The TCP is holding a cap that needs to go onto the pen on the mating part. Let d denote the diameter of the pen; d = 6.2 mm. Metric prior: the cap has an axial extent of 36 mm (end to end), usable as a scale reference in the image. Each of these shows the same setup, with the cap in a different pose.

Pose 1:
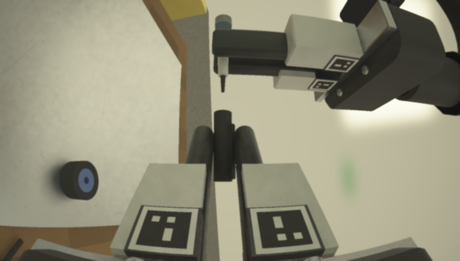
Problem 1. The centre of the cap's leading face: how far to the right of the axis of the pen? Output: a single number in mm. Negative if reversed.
0.0
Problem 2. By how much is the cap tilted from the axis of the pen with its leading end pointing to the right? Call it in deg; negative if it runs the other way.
0
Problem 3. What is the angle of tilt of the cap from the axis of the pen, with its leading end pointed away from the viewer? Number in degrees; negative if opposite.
0
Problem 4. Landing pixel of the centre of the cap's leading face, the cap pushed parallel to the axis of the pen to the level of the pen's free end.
(222, 91)

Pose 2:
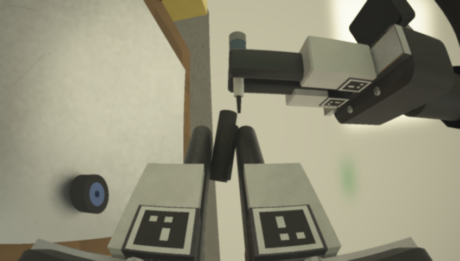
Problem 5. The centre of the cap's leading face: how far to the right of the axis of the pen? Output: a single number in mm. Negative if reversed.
-5.7
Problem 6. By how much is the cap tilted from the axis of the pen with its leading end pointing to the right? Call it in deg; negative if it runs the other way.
9
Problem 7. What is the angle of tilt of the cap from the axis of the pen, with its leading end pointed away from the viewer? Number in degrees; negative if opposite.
1
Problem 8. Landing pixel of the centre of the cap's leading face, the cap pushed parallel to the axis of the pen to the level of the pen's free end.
(228, 110)

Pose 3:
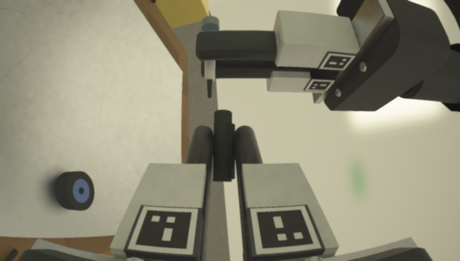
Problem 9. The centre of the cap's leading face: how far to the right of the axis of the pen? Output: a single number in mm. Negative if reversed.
7.0
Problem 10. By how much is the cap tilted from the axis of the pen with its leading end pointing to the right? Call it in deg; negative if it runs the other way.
2
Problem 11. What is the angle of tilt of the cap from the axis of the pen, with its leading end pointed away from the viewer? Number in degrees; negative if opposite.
0
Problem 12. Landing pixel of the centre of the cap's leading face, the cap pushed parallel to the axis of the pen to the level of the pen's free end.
(222, 101)

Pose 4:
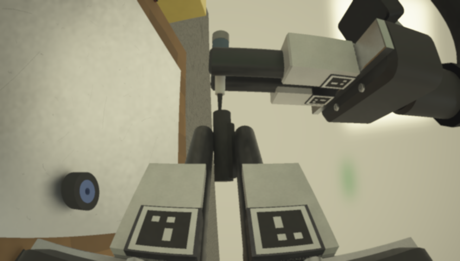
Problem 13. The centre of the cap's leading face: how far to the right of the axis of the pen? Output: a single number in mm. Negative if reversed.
1.0
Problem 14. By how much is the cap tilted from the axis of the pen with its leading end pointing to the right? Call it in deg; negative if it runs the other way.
-2
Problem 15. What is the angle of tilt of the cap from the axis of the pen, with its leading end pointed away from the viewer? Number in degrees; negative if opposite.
2
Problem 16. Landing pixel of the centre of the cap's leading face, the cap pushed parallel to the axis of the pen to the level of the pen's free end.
(221, 107)

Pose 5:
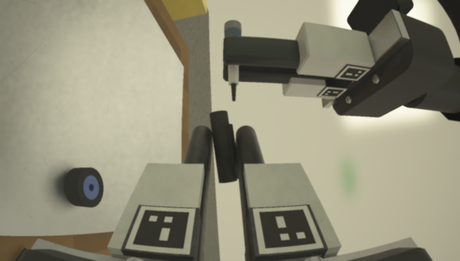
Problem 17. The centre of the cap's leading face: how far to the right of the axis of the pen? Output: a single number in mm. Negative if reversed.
-8.2
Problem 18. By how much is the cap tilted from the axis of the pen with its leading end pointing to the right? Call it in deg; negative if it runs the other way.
-8
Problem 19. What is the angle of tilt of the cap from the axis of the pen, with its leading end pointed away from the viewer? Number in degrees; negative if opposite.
-7
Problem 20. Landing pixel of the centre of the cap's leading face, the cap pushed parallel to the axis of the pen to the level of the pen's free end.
(218, 100)
